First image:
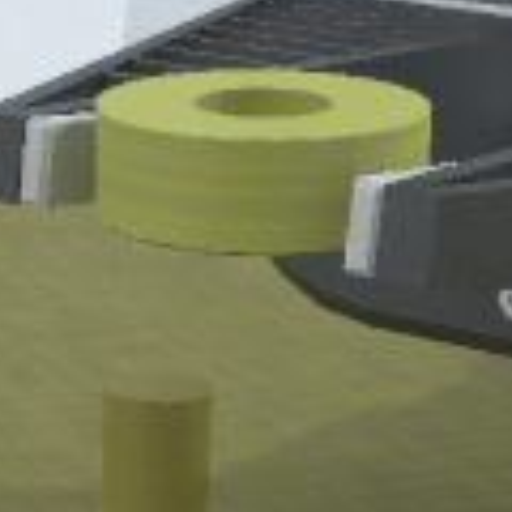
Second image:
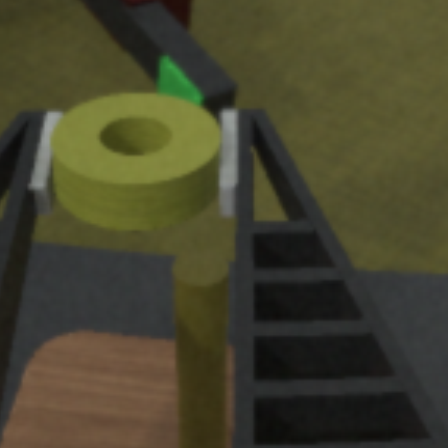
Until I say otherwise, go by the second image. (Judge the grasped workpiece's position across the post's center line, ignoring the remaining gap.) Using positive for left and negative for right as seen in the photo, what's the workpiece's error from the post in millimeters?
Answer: +8.0 mm
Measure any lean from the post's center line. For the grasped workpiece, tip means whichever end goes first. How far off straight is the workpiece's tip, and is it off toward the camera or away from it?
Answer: 3°, toward the camera
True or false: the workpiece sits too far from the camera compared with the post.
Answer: True
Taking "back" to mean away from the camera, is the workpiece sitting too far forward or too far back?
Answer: too far back
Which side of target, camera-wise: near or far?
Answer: Far.
